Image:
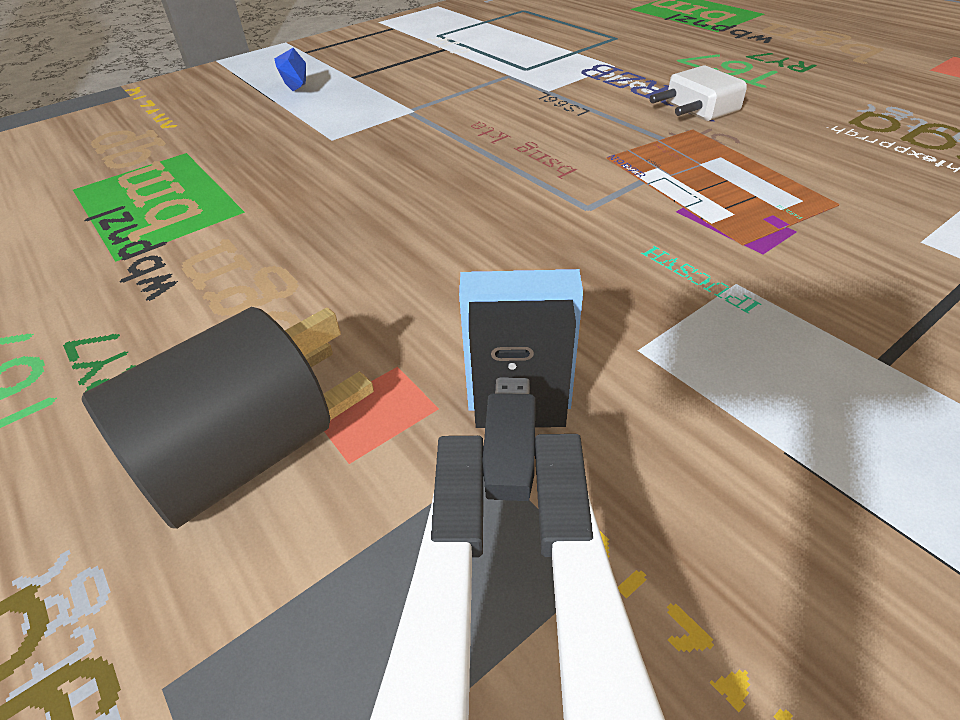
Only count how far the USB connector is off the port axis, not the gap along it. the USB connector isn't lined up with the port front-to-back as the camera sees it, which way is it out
back, away from the camera
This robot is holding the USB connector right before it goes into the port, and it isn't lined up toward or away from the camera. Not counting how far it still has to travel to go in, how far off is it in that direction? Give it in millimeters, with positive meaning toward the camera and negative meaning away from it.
-2 mm
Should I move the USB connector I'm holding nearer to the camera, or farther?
I should move it nearer.
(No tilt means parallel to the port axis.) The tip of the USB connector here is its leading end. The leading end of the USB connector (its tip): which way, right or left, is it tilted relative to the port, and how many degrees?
Right, 4°
